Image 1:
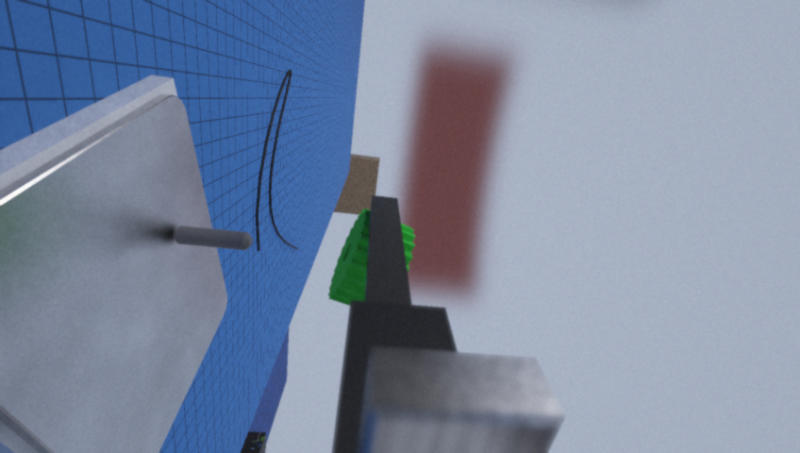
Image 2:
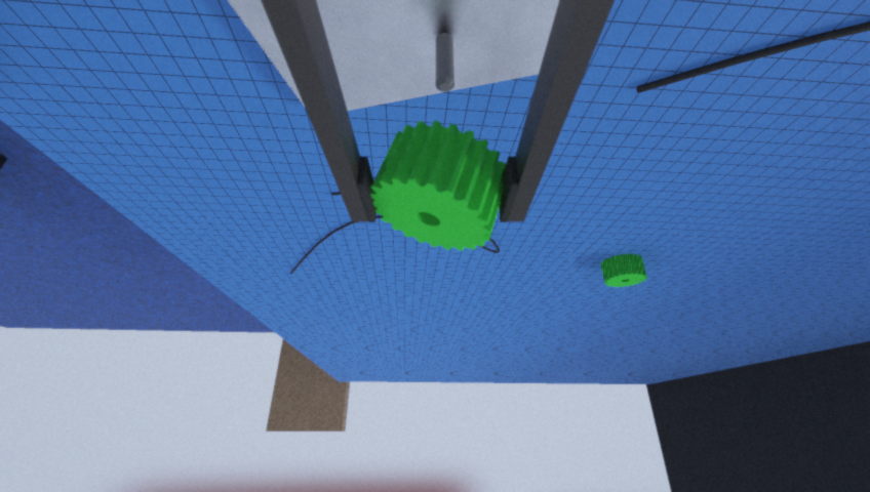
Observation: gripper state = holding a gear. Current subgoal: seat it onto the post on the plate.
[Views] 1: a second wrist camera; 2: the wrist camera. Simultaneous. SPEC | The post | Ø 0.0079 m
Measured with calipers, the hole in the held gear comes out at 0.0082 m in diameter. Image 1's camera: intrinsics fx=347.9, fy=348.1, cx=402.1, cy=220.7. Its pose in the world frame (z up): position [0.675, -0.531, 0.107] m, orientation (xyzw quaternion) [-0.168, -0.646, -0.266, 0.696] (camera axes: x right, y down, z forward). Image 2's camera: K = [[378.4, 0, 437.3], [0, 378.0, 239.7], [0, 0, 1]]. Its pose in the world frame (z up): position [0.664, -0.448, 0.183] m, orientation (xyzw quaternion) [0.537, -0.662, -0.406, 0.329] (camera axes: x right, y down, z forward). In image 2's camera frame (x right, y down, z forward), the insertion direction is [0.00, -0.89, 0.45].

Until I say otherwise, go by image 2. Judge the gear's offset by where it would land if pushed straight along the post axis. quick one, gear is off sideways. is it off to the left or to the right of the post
to the right

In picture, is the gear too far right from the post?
Yes

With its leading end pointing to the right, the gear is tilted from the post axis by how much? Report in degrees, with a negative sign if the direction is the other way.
18.2

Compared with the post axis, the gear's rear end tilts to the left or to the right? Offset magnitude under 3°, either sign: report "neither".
left

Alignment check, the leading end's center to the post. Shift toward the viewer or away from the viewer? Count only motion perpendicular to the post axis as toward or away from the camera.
away

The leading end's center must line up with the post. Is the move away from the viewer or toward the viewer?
away
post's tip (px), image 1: [250, 241]
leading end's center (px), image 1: [347, 252]
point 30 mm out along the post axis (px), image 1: [322, 248]
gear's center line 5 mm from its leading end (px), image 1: [357, 256]
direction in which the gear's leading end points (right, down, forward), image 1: [-0.89, -0.37, -0.25]
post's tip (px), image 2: [445, 87]
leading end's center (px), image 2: [448, 165]
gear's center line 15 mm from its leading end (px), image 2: [435, 200]
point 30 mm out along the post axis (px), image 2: [445, 145]
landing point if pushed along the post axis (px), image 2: [447, 81]
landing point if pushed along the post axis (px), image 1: [248, 242]
